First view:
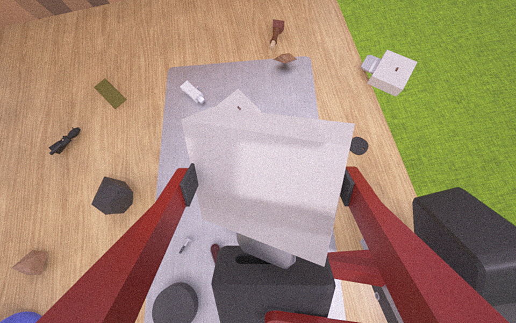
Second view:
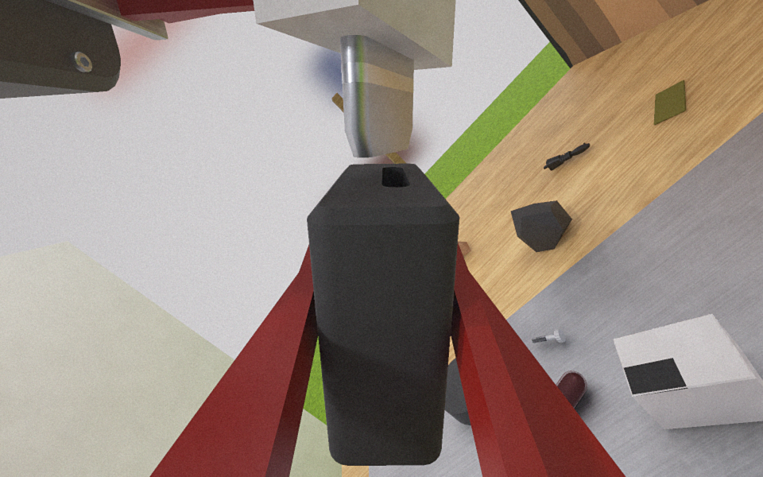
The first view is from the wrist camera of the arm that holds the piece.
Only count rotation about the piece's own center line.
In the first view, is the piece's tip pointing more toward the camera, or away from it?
away
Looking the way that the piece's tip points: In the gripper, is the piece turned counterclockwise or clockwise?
clockwise
